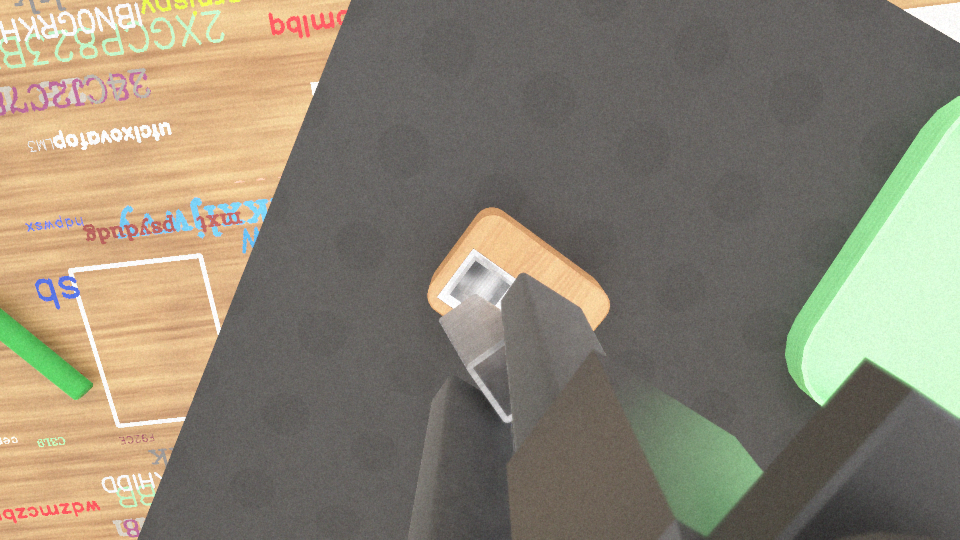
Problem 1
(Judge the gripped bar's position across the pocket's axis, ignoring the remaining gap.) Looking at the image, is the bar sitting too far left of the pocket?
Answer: Yes
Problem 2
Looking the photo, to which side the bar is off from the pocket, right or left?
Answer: Left
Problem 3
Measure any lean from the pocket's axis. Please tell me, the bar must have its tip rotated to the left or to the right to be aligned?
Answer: To the right.
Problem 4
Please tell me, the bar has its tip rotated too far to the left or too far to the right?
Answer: Too far to the left.
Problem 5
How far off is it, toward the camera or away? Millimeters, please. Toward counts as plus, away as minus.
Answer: -7 mm
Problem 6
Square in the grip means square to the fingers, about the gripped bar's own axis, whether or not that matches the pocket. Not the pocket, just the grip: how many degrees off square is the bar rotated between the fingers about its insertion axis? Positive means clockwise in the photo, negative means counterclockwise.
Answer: 24°
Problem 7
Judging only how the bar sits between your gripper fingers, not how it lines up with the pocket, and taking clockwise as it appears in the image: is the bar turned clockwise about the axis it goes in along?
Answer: Yes
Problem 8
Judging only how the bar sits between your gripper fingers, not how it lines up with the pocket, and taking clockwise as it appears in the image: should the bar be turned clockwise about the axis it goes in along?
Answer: No
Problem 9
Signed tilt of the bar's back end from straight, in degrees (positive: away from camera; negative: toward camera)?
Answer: -12°
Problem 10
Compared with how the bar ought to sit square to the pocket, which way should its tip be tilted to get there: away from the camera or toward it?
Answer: Toward it
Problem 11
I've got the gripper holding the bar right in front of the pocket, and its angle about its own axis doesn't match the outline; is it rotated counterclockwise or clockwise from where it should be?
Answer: It's rotated 20° clockwise from where it should be.
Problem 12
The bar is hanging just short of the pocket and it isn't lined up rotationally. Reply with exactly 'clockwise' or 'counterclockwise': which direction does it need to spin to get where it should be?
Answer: counterclockwise
